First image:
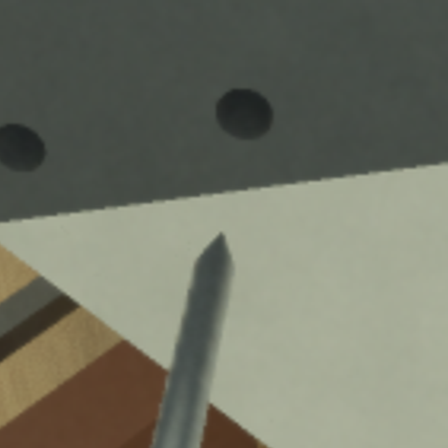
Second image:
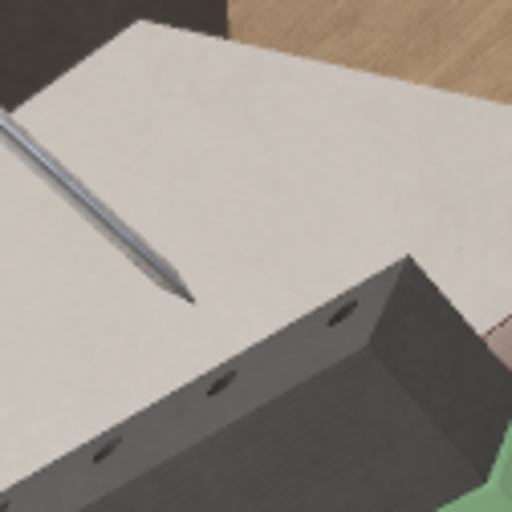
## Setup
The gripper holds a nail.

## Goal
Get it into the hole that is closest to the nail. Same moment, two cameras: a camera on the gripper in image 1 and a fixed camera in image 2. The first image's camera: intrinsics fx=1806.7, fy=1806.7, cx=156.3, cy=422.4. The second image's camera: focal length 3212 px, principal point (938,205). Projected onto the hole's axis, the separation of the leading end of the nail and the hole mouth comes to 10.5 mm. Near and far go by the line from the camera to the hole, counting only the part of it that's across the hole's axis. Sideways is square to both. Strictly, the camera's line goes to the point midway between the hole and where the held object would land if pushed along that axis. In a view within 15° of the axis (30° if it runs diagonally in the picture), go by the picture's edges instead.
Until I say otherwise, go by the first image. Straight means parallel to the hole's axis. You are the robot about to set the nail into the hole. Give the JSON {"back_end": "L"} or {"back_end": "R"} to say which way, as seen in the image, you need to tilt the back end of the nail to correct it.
{"back_end": "L"}

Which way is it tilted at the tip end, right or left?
left
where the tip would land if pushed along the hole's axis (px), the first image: (244,172)
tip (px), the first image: (221,235)
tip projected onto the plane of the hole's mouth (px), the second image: (242,355)
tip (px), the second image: (195,303)
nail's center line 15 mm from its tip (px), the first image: (200,331)

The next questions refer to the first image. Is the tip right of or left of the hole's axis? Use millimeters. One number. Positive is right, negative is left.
+2
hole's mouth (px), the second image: (222,383)
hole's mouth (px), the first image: (244,114)
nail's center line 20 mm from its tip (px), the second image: (93,209)
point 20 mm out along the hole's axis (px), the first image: (197,237)

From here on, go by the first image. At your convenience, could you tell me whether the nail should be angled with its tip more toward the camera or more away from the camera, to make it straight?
Toward
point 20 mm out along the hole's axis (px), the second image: (130,282)

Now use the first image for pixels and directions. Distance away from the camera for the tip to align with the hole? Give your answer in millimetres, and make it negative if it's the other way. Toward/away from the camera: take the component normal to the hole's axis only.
-6

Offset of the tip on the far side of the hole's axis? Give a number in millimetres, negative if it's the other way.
+6

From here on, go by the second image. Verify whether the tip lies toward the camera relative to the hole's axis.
no

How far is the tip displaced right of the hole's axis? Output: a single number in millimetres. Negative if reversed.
+5

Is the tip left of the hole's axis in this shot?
no
